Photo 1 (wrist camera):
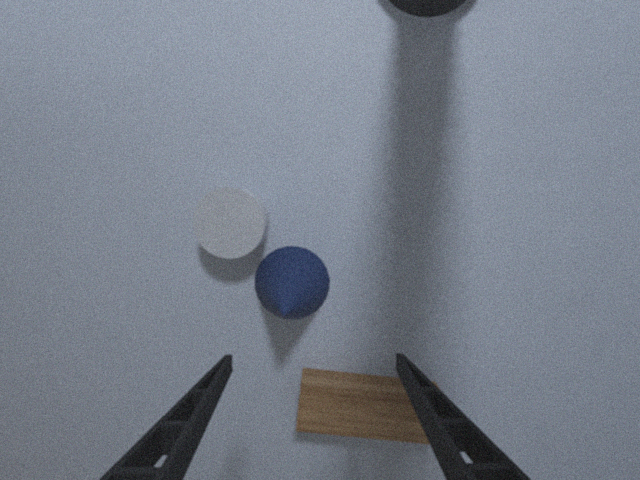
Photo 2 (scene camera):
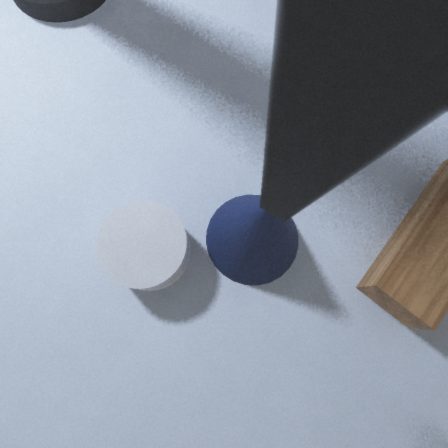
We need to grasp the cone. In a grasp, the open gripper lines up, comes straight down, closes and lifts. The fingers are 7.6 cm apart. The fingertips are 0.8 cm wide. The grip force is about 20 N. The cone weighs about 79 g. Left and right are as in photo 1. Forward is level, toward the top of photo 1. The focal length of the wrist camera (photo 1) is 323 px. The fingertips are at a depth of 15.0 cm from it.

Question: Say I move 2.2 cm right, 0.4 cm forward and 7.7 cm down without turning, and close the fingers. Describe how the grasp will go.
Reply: A finger hits the cone on the way in.
